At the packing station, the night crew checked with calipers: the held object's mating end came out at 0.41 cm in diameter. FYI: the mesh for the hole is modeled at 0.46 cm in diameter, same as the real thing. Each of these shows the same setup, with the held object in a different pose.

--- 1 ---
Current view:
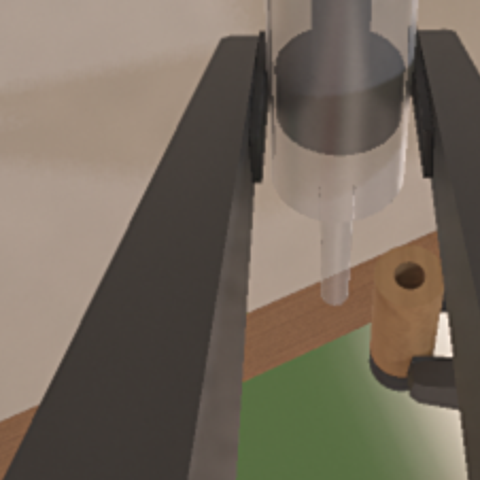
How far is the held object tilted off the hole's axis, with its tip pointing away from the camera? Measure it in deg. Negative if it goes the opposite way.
-5
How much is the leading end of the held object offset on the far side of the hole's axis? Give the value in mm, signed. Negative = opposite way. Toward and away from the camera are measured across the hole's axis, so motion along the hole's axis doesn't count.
-12
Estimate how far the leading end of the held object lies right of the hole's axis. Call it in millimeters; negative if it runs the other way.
-10
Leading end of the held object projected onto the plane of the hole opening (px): (334, 350)
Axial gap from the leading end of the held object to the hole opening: 14 mm

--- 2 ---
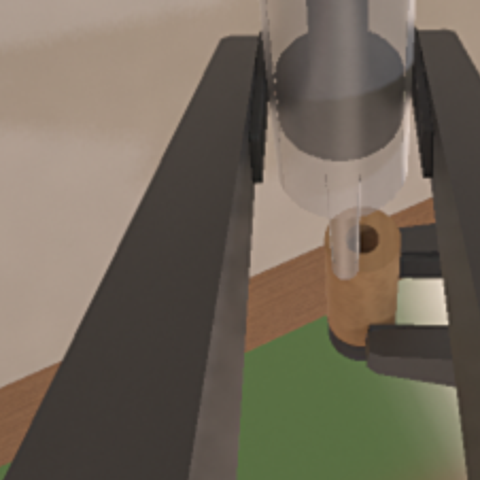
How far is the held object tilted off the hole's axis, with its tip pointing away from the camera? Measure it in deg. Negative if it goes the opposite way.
-1
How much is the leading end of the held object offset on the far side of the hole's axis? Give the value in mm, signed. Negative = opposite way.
-5
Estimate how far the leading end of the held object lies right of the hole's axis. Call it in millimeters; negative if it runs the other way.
-2
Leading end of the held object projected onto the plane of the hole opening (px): (345, 275)
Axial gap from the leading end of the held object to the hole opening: 2 mm

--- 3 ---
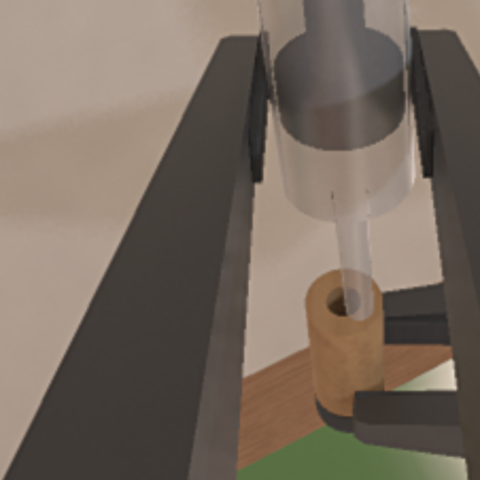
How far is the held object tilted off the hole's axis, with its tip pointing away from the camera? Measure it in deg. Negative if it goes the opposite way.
-7
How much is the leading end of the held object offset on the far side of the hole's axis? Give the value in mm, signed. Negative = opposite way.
-6
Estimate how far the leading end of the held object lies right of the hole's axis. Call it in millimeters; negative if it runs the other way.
2
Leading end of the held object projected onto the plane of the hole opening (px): (360, 338)
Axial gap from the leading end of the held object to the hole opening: 6 mm

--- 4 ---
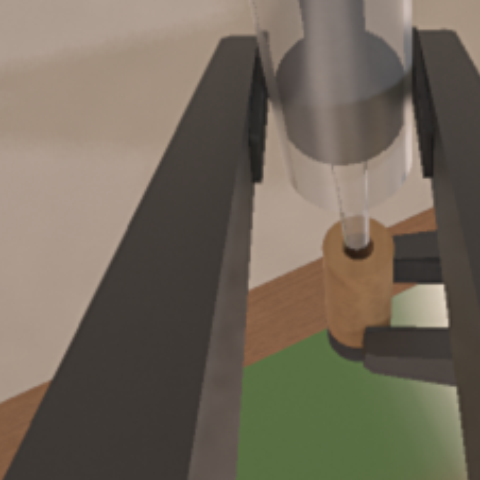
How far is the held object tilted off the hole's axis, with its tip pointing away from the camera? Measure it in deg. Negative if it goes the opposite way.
8
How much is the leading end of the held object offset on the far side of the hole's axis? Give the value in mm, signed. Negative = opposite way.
-5
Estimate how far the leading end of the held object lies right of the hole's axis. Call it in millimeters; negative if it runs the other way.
0
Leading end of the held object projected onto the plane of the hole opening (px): (357, 277)
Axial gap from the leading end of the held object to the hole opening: 10 mm

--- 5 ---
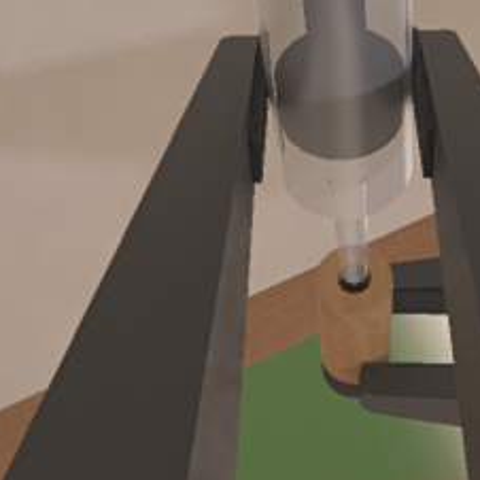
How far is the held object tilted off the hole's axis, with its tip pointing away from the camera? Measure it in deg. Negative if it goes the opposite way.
-1
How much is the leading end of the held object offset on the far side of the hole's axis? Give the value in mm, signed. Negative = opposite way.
-2
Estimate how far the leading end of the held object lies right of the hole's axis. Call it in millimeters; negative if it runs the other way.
0
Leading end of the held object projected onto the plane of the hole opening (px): (354, 290)
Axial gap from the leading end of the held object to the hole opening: 5 mm

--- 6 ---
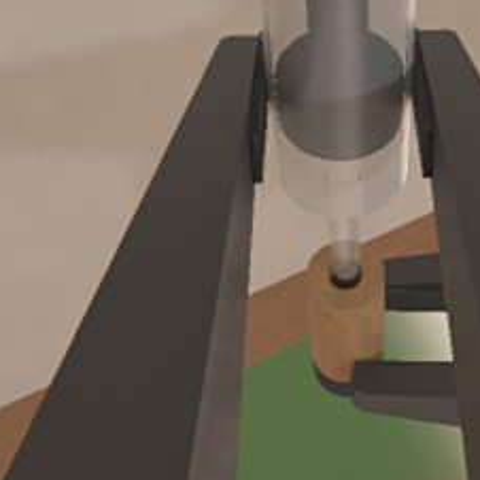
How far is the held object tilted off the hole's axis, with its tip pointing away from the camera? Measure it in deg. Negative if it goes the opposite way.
0
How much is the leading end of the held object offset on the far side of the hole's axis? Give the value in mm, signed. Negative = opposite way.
0
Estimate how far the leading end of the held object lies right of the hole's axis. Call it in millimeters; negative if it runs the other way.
0
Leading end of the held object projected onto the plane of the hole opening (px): (345, 274)
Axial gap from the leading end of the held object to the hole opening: 1 mm

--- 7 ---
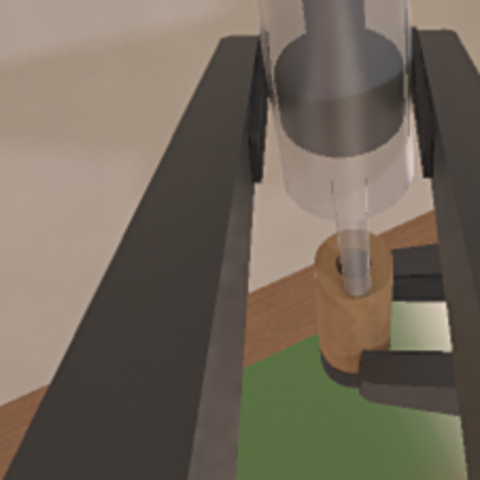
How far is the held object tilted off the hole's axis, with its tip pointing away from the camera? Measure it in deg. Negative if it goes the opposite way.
-4
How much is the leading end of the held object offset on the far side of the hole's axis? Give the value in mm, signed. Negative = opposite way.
-3
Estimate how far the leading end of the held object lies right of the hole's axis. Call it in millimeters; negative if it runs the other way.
0
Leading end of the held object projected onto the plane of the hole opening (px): (357, 285)
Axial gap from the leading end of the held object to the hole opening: 0 mm

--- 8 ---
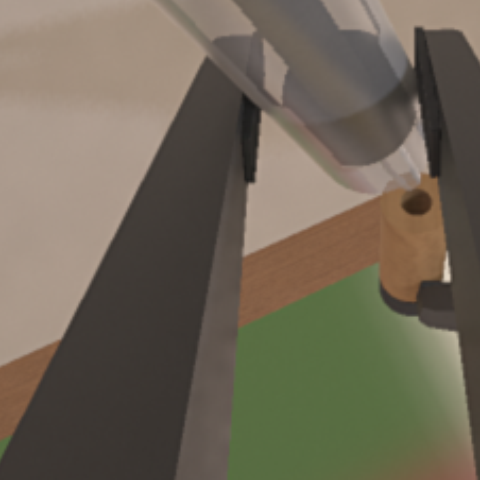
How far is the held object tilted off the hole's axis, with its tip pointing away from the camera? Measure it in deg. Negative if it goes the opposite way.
20
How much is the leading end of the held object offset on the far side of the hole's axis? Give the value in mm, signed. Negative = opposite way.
-1
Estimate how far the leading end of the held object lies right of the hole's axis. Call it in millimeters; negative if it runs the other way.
-1
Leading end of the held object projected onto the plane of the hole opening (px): (407, 210)
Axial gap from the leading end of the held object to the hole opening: 8 mm
